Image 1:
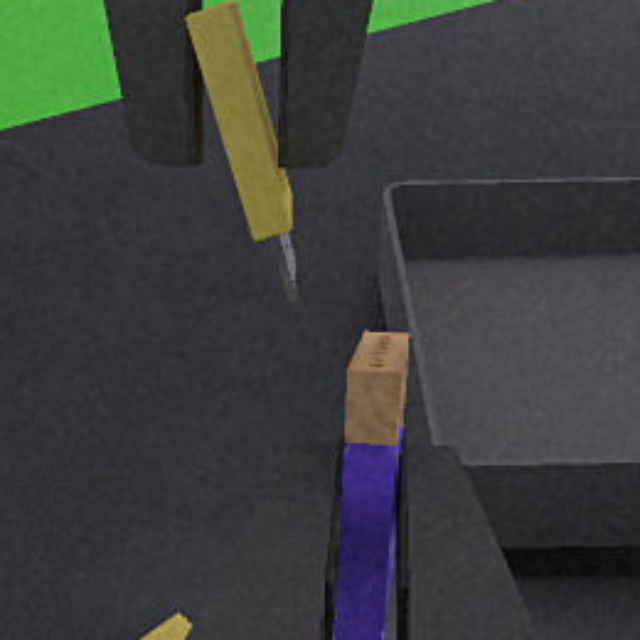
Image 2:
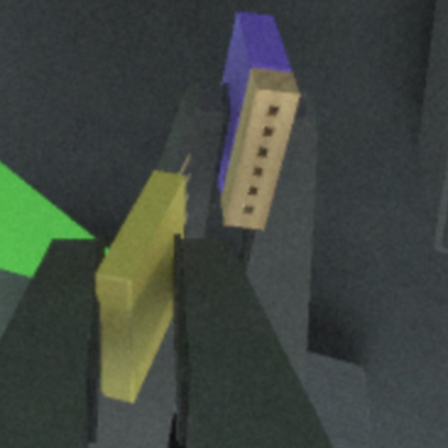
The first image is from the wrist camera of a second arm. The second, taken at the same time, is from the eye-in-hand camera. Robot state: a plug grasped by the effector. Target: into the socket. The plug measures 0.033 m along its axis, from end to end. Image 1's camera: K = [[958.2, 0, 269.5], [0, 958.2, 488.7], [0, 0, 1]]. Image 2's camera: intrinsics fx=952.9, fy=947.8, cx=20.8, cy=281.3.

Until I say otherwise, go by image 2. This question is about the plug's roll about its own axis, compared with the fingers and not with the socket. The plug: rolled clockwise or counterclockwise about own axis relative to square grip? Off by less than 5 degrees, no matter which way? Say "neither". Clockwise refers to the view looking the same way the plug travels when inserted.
neither
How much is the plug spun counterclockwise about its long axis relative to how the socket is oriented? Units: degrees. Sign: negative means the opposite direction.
8
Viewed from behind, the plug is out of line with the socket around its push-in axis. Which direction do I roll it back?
Clockwise
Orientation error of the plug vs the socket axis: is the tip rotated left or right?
right
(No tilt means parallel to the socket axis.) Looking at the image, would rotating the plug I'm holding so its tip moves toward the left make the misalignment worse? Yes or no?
No
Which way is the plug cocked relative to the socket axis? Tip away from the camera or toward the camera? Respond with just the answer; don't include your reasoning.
toward
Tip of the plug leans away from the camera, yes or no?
No
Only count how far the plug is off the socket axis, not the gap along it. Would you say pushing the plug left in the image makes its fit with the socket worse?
Yes
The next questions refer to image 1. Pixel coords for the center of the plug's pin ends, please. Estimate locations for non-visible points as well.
x=293, y=280
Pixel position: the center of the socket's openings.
x=381, y=350
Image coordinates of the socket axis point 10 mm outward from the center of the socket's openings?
x=385, y=274
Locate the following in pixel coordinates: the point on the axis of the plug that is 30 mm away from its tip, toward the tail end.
x=220, y=31
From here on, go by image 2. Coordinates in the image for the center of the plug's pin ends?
x=185, y=202
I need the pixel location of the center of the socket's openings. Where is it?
x=260, y=162
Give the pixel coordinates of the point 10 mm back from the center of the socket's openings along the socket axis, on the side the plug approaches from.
x=267, y=192
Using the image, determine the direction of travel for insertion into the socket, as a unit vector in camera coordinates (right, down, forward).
[0.11, -0.55, 0.83]
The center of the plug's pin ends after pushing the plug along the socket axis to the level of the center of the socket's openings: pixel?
x=183, y=175
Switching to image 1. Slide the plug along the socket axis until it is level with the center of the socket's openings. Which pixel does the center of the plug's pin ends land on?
x=291, y=351
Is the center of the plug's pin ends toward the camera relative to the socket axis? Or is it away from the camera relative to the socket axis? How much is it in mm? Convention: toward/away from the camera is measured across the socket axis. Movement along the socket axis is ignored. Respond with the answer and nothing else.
toward, 2.8 mm
